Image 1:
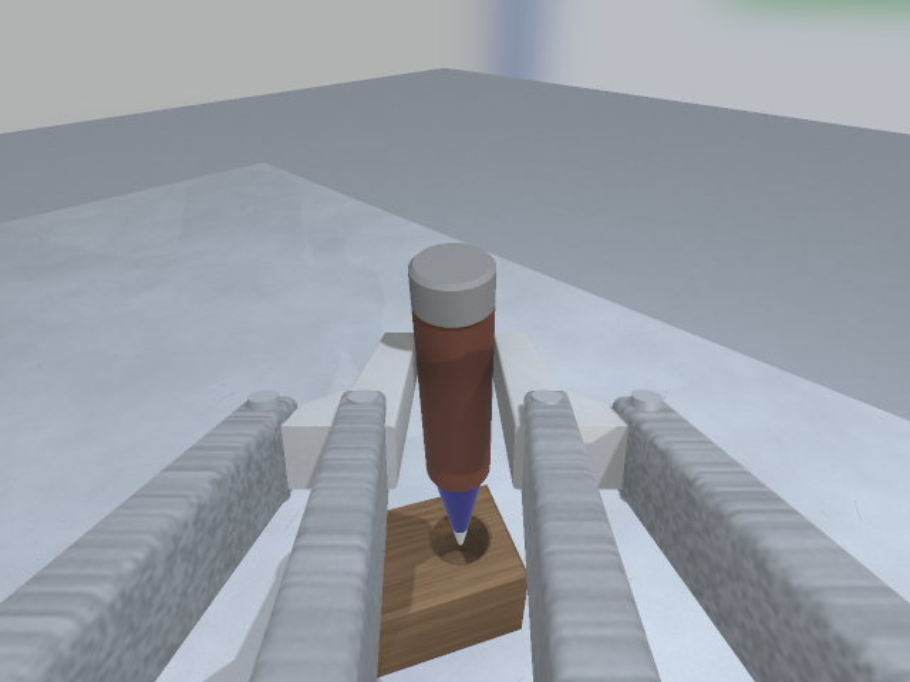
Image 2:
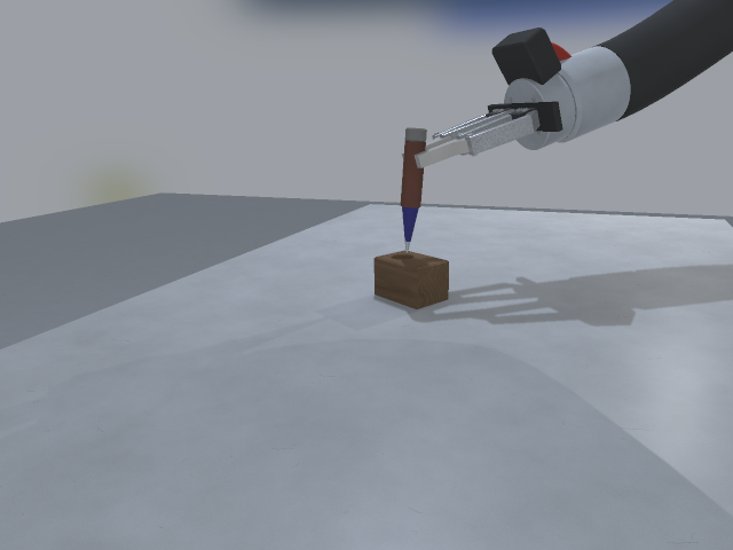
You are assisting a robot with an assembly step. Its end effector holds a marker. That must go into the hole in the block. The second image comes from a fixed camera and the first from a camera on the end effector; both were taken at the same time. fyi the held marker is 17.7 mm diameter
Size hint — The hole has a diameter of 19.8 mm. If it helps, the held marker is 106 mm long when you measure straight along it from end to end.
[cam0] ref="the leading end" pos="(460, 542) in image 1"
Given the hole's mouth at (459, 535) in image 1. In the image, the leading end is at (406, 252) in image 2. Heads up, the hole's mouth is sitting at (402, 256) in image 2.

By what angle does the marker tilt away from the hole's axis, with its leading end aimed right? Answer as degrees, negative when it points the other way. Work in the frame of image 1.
+1

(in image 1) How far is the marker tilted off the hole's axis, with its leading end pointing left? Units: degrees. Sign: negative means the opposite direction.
-1

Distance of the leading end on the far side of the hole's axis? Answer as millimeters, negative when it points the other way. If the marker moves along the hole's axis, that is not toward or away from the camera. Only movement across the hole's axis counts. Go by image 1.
-5

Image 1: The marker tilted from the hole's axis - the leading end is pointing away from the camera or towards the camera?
Away

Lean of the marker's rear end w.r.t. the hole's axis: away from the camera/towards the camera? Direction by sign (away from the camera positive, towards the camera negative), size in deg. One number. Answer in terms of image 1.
-4
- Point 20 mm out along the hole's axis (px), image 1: (460, 497)
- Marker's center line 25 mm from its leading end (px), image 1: (459, 498)
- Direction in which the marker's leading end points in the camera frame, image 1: [0.02, 0.77, 0.64]
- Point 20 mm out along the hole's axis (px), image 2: (402, 234)
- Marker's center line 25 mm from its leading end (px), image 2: (409, 224)
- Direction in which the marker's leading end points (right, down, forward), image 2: [-0.06, 0.96, 0.28]
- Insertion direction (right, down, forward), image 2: [0.02, 0.96, 0.28]
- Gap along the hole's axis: 3 mm
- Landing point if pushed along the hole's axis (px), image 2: (406, 255)
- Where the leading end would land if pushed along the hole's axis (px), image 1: (460, 548)
